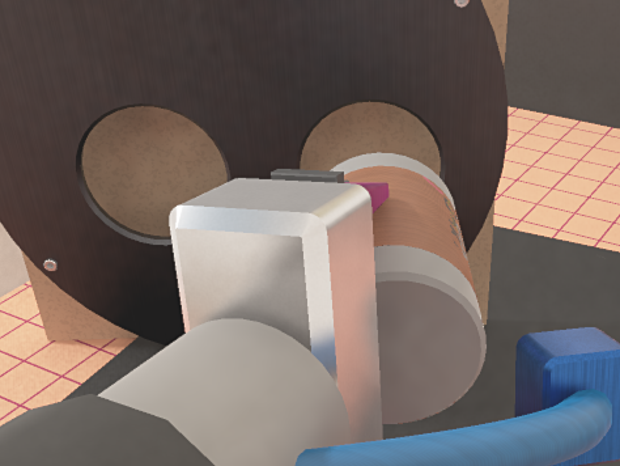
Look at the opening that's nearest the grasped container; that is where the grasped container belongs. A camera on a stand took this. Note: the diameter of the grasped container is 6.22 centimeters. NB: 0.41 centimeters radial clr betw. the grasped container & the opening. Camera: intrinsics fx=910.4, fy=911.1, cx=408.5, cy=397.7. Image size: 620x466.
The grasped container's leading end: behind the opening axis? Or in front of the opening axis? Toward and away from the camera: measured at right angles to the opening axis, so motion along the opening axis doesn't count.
in front
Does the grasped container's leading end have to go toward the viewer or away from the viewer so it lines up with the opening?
away
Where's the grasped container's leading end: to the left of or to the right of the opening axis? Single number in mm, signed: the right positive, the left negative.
2.3
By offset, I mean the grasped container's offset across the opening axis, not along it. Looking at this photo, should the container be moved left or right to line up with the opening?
It should be moved left.
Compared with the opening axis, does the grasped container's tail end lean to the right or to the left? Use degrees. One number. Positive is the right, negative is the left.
0
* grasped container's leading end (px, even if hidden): [380, 222]
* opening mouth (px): [371, 172]
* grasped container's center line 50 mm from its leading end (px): [386, 288]
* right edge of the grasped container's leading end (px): [450, 217]
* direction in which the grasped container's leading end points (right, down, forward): [-0.07, -0.63, 0.78]
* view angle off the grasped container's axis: 28°
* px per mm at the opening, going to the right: 2.0
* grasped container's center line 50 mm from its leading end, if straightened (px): [385, 287]
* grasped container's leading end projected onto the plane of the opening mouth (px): [372, 135]
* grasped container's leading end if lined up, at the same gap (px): [377, 264]
